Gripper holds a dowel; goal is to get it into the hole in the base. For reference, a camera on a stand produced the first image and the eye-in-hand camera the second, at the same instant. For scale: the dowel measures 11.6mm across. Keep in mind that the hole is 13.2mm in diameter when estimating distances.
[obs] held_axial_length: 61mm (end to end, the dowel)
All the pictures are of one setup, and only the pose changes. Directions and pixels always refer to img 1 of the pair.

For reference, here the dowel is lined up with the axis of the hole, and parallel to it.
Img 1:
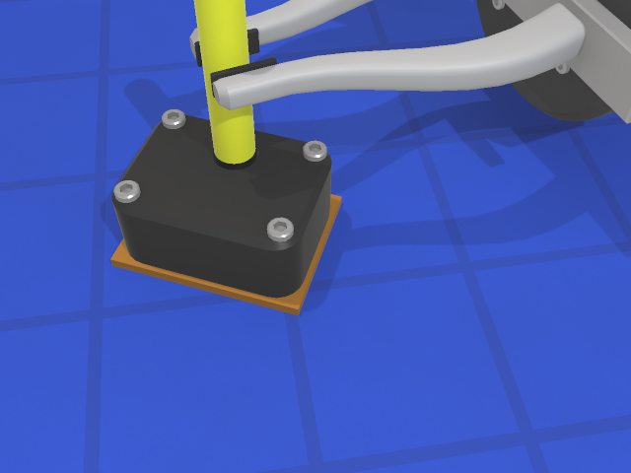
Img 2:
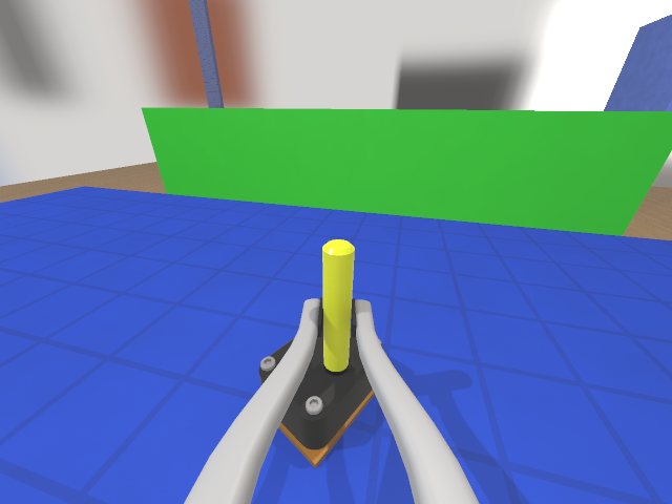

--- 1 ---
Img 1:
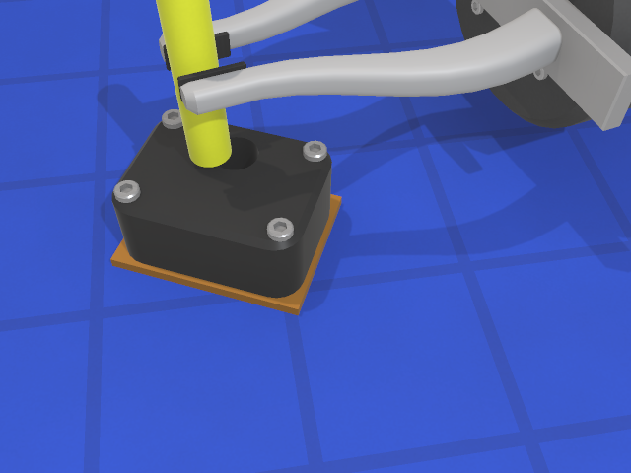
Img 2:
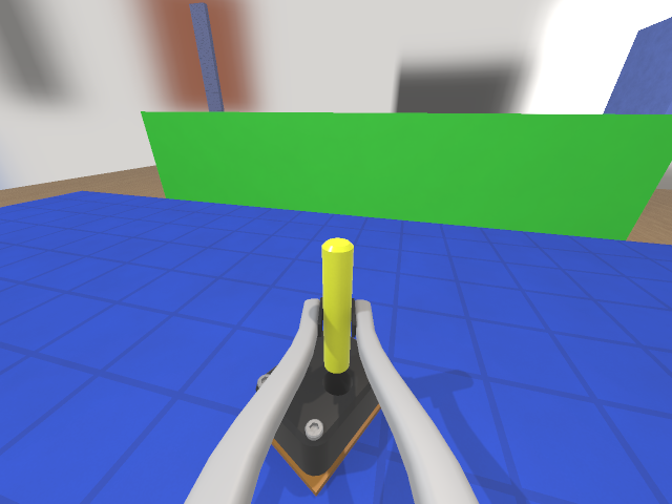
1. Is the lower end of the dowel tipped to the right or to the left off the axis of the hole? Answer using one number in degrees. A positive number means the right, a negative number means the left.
+1.7
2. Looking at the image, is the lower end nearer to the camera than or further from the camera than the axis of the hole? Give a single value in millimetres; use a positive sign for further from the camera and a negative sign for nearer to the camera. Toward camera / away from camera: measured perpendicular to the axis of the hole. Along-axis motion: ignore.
-2
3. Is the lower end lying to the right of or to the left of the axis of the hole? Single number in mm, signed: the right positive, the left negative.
-7
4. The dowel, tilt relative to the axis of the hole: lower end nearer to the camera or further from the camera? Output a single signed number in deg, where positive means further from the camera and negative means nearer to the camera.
+0.9
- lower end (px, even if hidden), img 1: [211, 155]
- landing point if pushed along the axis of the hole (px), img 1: [211, 161]
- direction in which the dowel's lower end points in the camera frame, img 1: [0.01, 0.61, 0.79]

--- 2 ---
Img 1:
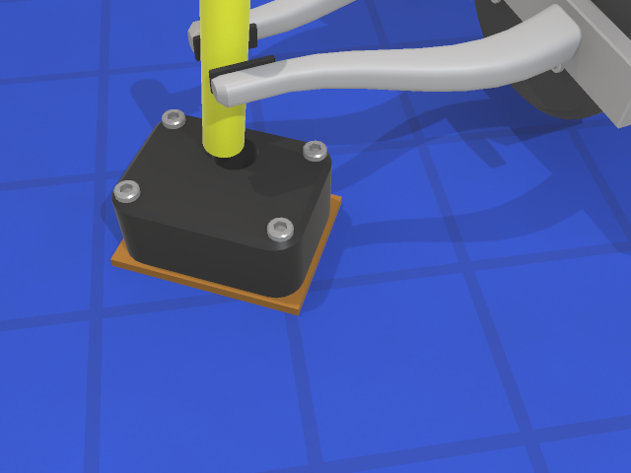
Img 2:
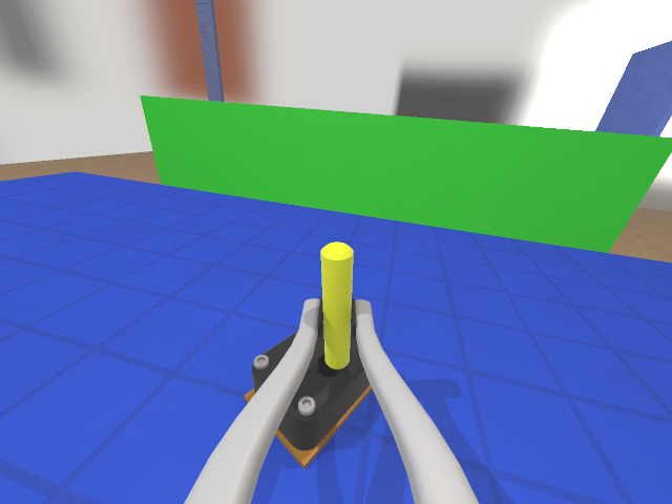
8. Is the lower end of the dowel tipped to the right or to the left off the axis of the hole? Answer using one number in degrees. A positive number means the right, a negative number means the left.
-5.1
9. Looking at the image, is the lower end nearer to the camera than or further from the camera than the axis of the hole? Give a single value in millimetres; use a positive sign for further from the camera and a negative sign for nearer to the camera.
+3
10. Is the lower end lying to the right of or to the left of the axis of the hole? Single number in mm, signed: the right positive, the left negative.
-3
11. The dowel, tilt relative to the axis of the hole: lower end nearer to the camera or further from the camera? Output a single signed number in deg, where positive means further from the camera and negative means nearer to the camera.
+3.4
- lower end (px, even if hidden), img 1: [223, 146]
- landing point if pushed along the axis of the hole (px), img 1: [223, 147]
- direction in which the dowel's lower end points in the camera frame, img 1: [-0.11, 0.59, 0.80]

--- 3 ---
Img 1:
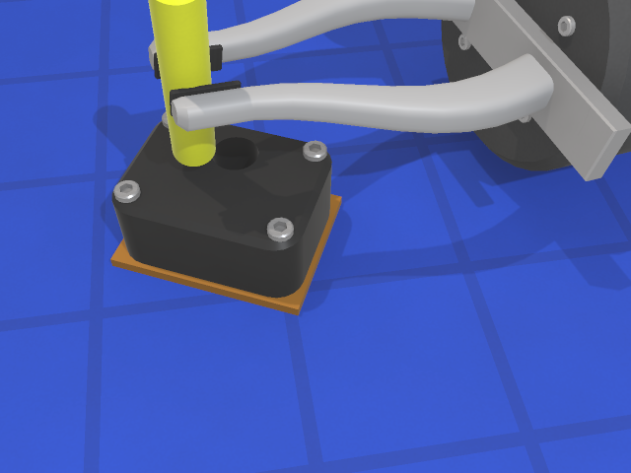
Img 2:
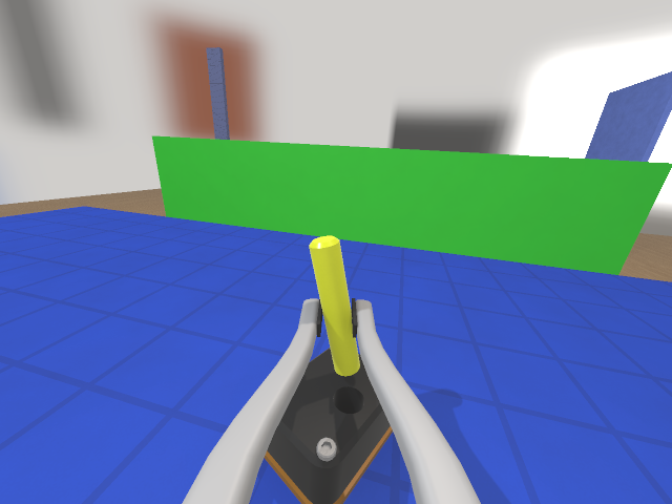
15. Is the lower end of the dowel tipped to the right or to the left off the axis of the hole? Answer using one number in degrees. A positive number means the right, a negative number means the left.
-2.1
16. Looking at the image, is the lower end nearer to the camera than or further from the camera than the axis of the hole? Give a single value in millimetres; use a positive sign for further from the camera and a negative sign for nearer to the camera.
-3
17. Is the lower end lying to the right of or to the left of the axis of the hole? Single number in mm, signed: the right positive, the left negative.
-11
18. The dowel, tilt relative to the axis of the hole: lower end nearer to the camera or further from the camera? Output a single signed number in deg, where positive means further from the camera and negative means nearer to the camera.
+12.5
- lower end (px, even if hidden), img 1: [194, 151]
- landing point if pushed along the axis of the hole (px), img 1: [196, 165]
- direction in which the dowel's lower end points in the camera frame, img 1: [-0.09, 0.45, 0.89]

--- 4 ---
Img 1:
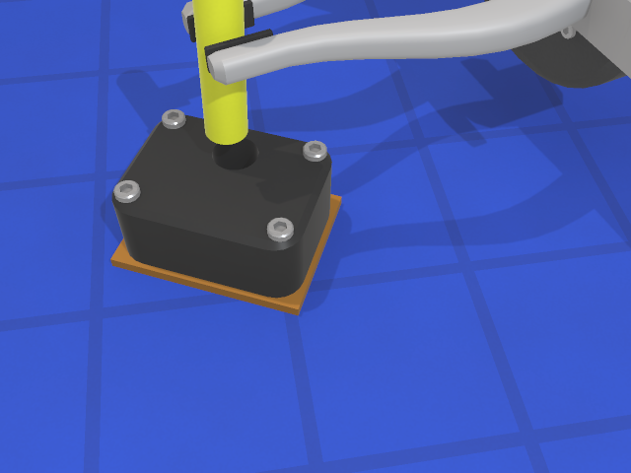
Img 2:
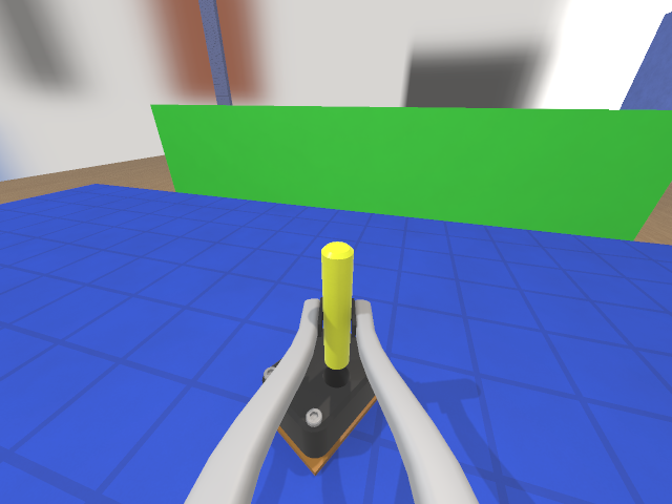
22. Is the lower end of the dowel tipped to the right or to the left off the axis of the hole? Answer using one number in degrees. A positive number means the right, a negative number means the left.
-1.9
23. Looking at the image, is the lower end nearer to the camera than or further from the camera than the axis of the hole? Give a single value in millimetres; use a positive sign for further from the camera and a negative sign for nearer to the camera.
0
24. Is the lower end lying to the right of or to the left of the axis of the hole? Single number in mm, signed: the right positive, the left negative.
-2
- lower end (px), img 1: [226, 133]
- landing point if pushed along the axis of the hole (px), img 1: [229, 155]
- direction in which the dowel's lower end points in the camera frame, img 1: [-0.05, 0.63, 0.77]
